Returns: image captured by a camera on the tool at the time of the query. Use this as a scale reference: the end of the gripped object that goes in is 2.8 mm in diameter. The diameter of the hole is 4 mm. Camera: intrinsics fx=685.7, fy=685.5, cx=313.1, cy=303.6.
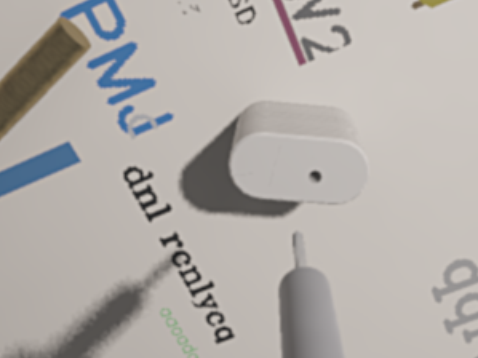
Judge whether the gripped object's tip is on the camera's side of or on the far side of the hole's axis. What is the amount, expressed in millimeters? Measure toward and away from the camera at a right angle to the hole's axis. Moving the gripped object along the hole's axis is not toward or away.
far side, 1.0 mm
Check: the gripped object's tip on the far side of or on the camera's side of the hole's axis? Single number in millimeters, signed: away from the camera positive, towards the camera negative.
+1.0
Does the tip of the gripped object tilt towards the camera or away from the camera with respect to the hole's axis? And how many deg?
away, 3.4°
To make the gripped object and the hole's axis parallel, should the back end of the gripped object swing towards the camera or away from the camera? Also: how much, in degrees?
away, 3.4°
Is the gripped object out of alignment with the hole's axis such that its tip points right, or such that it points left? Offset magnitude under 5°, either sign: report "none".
none
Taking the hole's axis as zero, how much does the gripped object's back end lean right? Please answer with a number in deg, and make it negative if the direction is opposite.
+1.8
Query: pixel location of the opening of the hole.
(315, 176)
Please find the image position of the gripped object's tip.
(296, 231)
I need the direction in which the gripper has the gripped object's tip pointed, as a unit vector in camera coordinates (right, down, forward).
[-0.07, -0.44, 0.90]
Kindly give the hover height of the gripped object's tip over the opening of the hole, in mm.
36.6 mm
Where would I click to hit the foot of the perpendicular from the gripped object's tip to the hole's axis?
(321, 225)
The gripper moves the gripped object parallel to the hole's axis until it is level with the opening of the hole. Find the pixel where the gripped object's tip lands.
(294, 181)
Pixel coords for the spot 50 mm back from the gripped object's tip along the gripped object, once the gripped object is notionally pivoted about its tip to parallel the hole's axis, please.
(301, 337)
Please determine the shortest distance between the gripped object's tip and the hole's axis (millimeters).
6.3 mm
